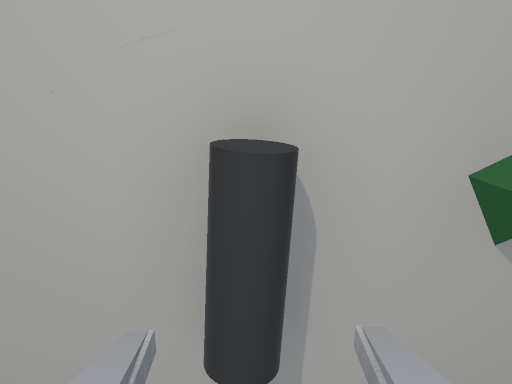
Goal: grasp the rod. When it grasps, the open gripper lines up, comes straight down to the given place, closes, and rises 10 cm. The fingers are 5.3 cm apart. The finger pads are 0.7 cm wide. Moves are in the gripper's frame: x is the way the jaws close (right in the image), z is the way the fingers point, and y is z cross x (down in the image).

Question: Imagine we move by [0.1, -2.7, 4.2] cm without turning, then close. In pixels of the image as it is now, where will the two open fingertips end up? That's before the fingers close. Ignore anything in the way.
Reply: [180, 199] and [330, 196]

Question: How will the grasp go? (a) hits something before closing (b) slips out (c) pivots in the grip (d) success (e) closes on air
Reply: d

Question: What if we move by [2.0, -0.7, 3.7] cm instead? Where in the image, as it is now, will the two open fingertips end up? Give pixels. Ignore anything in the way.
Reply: [234, 254] and [384, 251]

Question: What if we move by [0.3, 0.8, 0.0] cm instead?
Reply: [169, 366] and [363, 362]
